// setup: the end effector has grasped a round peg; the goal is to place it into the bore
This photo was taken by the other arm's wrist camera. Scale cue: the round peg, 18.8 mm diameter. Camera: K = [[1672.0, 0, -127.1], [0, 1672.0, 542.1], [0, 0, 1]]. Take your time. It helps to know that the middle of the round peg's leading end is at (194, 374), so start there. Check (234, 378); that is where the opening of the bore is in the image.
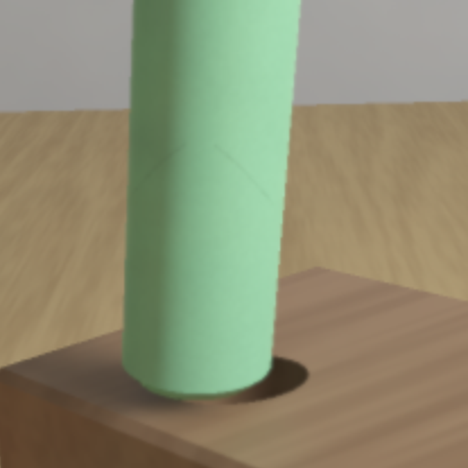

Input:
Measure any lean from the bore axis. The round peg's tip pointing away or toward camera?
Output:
away
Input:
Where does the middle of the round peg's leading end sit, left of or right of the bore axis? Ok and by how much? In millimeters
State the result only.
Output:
5.0 mm left
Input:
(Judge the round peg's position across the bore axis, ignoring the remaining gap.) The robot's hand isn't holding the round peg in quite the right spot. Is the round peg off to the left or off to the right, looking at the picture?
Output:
It's off to the left.
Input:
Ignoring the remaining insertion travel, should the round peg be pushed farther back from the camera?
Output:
Yes.
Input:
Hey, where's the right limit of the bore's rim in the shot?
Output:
(308, 372)
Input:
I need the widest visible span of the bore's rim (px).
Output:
149
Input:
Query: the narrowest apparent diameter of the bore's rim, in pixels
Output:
49
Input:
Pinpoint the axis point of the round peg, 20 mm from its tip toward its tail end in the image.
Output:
(203, 228)
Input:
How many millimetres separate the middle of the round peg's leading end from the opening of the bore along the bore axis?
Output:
2.5 mm
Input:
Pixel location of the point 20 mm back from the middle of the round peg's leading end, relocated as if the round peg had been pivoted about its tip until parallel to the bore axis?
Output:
(184, 223)
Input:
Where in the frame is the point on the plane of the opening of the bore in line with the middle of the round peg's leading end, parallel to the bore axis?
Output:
(196, 392)
